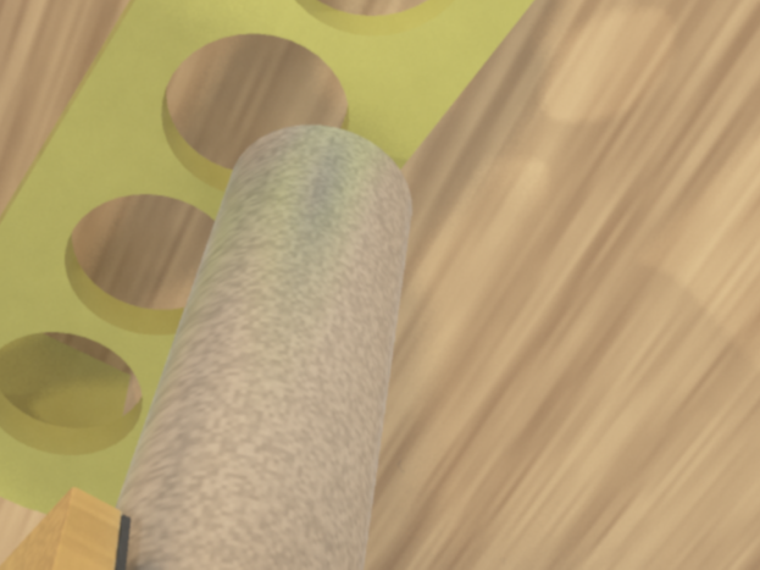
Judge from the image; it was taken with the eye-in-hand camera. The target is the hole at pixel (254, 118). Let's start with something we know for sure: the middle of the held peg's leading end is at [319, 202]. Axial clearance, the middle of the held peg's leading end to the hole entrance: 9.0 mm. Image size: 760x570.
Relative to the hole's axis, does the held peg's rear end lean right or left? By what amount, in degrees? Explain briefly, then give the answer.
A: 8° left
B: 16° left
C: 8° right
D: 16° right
Tip at [319, 202]
50 mm back along its center line: [263, 435]
If it were straight, that would be at [318, 422]
The difference has a component of 54.7 px left
At about 7.91 px/mm, that's 54.7 / 7.91 = 6.9 mm
Its rear end leans asin(6.9 / 50) = 8° that way, so its tip points right
Final answer: A

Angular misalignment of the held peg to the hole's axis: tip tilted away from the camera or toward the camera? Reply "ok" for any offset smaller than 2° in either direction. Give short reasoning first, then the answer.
If it were straight, the held peg would be seen about 34° from end-on
It's seen about 38° from end-on
Its rear end leans 38 - 34 = 4° away from the camera, so its tip points toward the camera
Final answer: toward

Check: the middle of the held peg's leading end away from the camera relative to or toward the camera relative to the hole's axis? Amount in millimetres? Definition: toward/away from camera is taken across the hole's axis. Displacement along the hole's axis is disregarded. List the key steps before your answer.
Tip at [319, 202], hole at [254, 118]
Gap along the axis ≈ 9.0 mm
Pushed straight in, it lands at [319, 172]
Its miss has a component of 51.0 px away from the camera
Scale that way ≈ 5.2 px/mm
Offset = 51.0 / 5.2 = 9.8 mm
Final answer: away, 9.8 mm

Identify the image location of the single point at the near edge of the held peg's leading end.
[323, 125]

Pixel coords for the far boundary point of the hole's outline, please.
[252, 196]

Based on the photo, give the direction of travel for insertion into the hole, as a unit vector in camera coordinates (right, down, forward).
[0.05, -0.50, 0.87]

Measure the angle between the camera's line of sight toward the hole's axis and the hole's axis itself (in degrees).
30°

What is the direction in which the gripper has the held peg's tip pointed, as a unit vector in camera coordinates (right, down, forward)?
[0.19, -0.54, 0.82]

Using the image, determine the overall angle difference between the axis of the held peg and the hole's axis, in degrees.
9°
